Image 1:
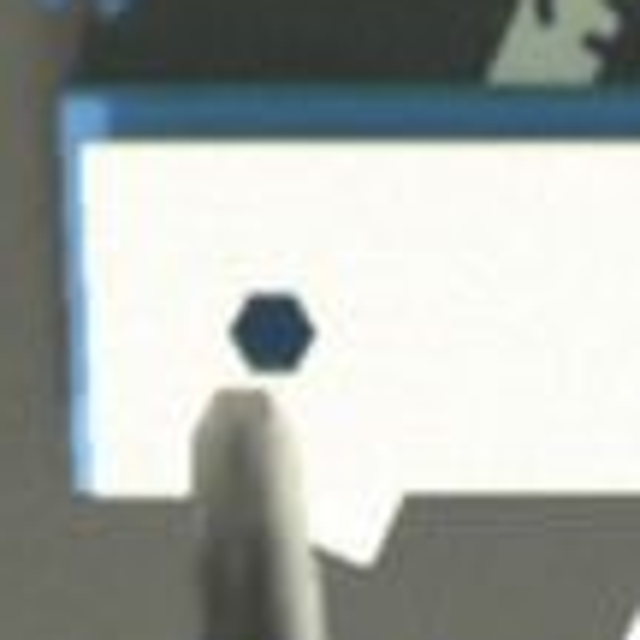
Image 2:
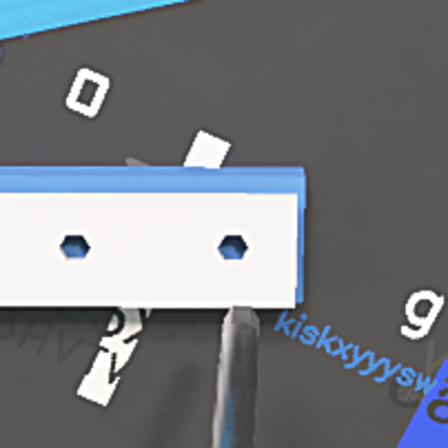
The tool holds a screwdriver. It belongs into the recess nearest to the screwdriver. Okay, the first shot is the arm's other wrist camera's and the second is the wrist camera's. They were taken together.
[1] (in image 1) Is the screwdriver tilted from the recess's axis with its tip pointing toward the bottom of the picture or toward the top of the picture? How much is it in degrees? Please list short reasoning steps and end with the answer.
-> Tip at [243, 430]
30 mm back along its center line: [254, 578]
If it were straight, that would be at [229, 570]
The difference has a component of 8.2 px toward the bottom of the picture
At about 18.26 px/mm, that's 8.2 / 18.26 = 0.4 mm
Its rear end leans asin(0.4 / 30) = 1° that way, so its tip points toward the top of the picture
Answer: 1° up
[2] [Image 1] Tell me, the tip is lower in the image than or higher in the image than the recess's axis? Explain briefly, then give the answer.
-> Tip at [243, 430], recess at [272, 333]
Gap along the axis ≈ 35.5 mm
Pushed straight in, it lands at [255, 309]
Its miss has a component of 24.2 px toward the top of the picture
Scale that way ≈ 13.91 px/mm
Offset = 24.2 / 13.91 = 1.7 mm
Answer: Higher
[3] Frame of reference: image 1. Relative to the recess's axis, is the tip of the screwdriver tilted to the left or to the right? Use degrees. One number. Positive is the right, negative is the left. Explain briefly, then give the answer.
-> Tip at [243, 430]
30 mm back along its center line: [254, 578]
If it were straight, that would be at [229, 570]
The difference has a component of 24.9 px to the right
At about 18.59 px/mm, that's 24.9 / 18.59 = 1.3 mm
Its rear end leans asin(1.3 / 30) = 2° that way, so its tip points to the left
Answer: -2
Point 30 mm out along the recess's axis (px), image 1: [265, 436]
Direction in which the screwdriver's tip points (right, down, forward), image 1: [-0.05, -0.46, 0.89]
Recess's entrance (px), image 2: [233, 249]
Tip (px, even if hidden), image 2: [241, 319]
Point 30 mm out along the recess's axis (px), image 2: [234, 300]
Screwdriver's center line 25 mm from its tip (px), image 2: [237, 372]
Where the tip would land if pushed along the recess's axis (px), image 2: [239, 256]
